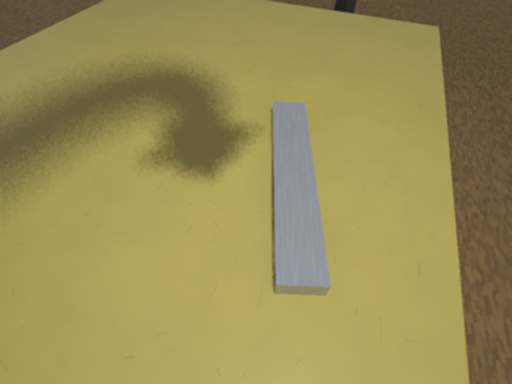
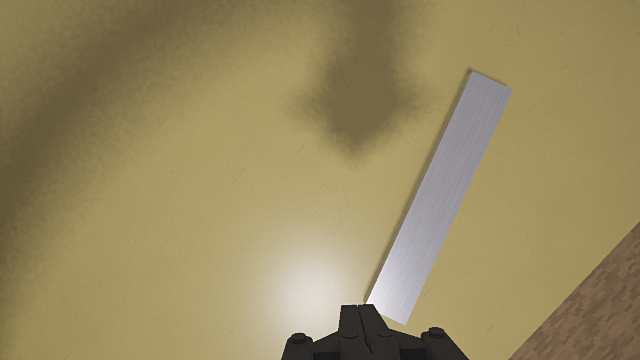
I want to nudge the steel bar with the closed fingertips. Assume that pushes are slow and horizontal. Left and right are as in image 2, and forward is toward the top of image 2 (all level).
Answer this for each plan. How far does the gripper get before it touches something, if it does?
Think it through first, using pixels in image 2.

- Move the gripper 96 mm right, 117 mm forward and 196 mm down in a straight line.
Path of the gripper's tip: (358, 330) to (438, 121)
Height above the table: 193 mm to -3 mm
After 223 mm, a finger hits the steel bar at (442, 141).
Answer: About 223 mm
